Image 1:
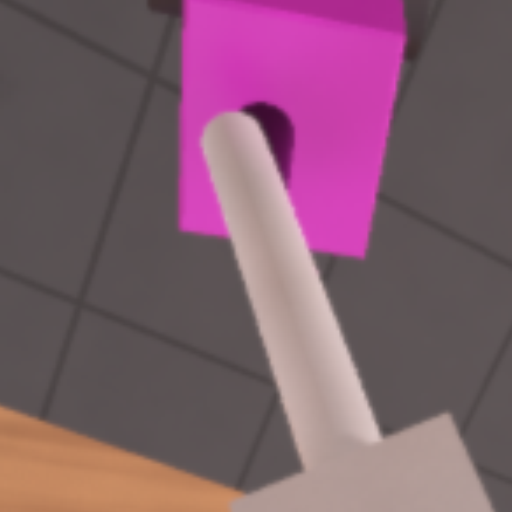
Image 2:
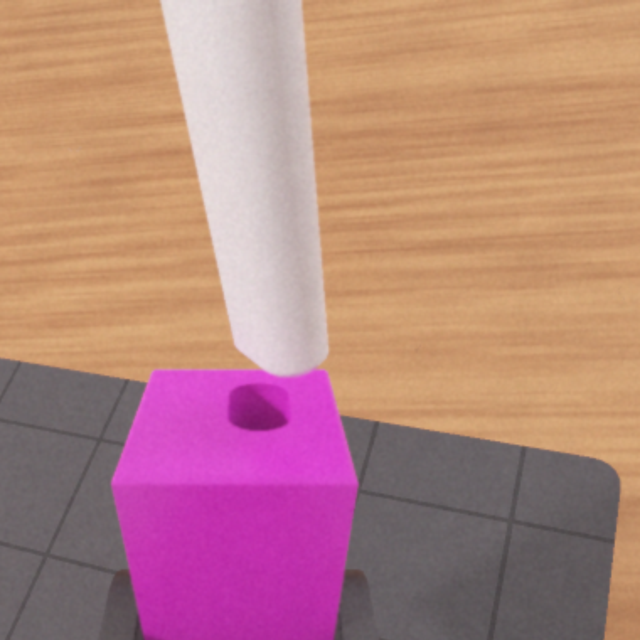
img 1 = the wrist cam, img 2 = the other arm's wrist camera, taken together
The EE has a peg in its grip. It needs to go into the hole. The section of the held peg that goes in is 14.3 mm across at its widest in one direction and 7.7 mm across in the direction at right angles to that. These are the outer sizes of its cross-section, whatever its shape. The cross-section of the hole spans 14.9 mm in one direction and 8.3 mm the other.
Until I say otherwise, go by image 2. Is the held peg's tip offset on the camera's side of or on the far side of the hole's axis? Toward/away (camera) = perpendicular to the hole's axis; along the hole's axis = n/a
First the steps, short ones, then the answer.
Image 2: tip at [280, 353], hole at [259, 405]
Image 1: tip at [242, 165], hole at [261, 157]
Let g be the gap along the axis, d the offset away from image 2's camera, and s the offset to the right in image 2
s ≈ 2.5 mm
In image 2 it looks 5.8 mm out along the axis: 0.92 g + 0.4 d - 0.01 s = 5.8
In image 1 it looks 1.2 mm out along the axis: 0.53 g + 0.85 d - 0.08 s = 1.2
Solving: g = 7.7 mm, d = -3.2 mm
So: Camera's side

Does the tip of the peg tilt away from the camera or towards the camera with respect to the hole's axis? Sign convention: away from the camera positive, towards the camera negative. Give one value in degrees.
8

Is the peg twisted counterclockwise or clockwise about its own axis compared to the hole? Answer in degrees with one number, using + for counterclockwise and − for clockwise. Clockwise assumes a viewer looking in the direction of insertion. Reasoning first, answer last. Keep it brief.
Across its tip, its midline runs from [258, 363] to [302, 343]
Matched to the hole, that would run from [255, 358] to [306, 348]
So it's rolled about 27° counterclockwise
So: 27

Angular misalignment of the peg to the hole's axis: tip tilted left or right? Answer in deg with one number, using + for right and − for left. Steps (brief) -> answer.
Tip at [280, 353]
20 mm back along its center line: [247, 130]
If it were straight, that would be at [288, 121]
The difference has a component of 41.1 px left
At about 11.16 px/mm, that's 41.1 / 11.16 = 3.7 mm
Its rear end leans asin(3.7 / 20) = 11° that way, so its tip points right
So: 11

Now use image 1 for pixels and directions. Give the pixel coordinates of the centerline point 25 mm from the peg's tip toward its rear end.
[281, 274]

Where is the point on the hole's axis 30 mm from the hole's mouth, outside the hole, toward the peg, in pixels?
[257, 305]

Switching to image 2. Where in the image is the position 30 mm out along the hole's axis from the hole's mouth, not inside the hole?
[261, 86]

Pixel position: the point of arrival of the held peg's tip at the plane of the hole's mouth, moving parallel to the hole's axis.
[278, 416]

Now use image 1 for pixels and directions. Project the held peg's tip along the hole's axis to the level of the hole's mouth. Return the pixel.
[244, 130]

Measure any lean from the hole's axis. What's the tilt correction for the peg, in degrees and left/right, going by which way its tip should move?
11° right

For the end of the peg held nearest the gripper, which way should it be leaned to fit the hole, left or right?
left
